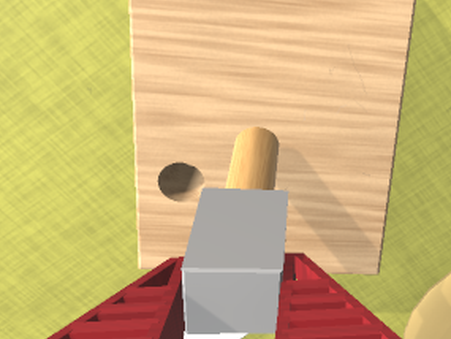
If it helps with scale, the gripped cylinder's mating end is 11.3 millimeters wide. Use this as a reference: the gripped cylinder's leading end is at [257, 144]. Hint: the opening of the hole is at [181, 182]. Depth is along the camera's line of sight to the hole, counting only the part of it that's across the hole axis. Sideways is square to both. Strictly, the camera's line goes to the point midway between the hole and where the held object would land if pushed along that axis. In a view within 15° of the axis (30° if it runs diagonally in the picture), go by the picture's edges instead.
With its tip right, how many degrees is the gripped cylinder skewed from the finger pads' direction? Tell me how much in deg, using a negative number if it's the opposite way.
0

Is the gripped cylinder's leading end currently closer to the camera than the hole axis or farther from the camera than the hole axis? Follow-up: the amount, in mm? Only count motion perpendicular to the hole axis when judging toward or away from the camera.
20.5 mm closer

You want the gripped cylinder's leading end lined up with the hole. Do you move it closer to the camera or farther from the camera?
Farther

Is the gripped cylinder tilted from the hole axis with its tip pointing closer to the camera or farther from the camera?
Closer

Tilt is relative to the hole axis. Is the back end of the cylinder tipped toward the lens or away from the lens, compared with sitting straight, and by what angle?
Away from the lens, 9°

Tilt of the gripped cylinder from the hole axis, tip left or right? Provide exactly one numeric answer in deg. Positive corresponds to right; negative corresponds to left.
-4

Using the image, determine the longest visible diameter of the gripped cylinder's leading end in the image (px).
44

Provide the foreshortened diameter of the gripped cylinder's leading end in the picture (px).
35

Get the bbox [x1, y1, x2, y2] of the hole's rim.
[157, 162, 204, 202]

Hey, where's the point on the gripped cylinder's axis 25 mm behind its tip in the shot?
[247, 208]

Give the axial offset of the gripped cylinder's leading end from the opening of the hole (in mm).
5.5

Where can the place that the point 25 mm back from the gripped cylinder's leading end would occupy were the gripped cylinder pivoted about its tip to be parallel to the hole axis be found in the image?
[245, 192]

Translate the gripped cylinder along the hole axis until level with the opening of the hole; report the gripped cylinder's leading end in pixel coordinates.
[259, 136]

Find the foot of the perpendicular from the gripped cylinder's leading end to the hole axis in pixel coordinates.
[176, 192]
